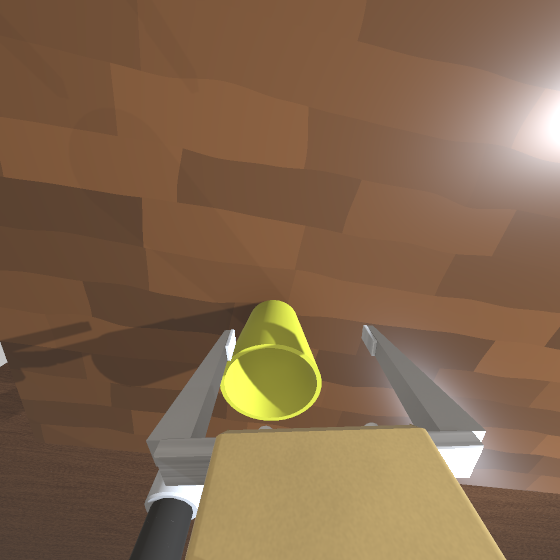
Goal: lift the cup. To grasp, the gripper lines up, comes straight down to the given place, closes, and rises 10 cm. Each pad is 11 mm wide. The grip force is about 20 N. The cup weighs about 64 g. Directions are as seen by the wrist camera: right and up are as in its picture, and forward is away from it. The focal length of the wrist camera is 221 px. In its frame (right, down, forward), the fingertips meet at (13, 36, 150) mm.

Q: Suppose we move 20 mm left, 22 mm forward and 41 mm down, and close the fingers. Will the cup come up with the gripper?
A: Yes.

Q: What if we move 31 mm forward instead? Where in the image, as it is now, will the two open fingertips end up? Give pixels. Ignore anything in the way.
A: (242, 326) and (347, 322)

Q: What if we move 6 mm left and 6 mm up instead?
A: (226, 327) and (353, 323)

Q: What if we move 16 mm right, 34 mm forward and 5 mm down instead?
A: (262, 331) and (365, 328)

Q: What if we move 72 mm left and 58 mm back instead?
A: (33, 370) and (239, 364)
